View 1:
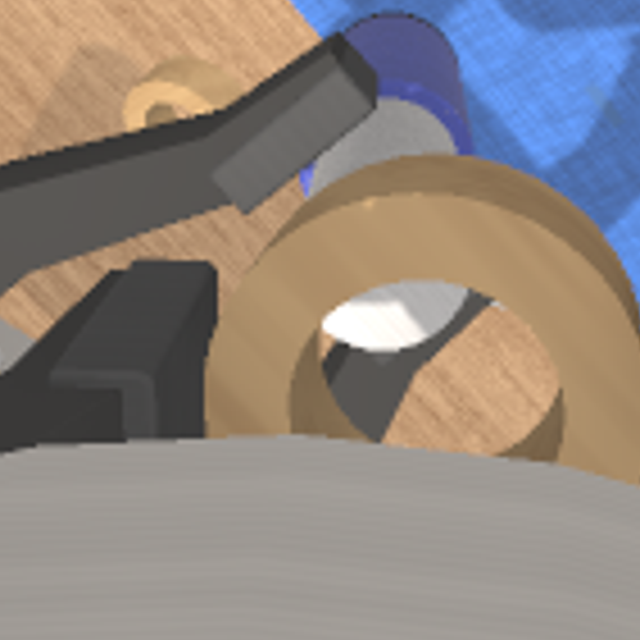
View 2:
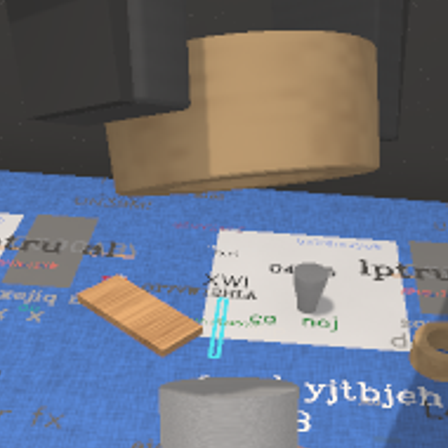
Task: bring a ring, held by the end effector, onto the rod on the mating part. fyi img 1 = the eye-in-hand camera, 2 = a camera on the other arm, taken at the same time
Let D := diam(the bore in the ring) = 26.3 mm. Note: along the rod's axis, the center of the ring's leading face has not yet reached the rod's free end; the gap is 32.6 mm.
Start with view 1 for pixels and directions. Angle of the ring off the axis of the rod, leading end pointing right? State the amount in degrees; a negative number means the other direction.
7

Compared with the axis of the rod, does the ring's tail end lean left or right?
Left

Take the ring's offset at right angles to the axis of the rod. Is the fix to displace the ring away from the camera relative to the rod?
Yes

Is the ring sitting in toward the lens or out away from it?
in

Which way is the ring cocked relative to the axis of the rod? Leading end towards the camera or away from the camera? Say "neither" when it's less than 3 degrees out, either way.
neither
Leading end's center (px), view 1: [441, 349]
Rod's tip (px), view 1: [382, 265]
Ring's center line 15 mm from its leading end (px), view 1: [427, 407]
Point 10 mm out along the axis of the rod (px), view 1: [380, 292]
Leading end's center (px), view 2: [247, 182]
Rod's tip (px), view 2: [229, 386]
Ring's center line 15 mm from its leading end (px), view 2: [238, 79]
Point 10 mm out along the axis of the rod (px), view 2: [228, 325]
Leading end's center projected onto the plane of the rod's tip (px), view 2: [248, 381]
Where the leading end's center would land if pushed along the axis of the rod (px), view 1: [435, 252]

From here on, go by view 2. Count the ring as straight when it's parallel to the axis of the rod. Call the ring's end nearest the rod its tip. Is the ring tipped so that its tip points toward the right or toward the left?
Its tip points toward the right.

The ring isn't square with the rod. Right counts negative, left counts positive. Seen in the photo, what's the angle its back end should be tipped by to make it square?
-5°

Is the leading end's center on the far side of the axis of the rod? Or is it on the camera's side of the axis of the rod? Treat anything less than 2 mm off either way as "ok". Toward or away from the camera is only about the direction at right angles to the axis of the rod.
Far side

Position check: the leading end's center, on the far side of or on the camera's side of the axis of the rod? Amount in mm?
Far side, 6.4 mm
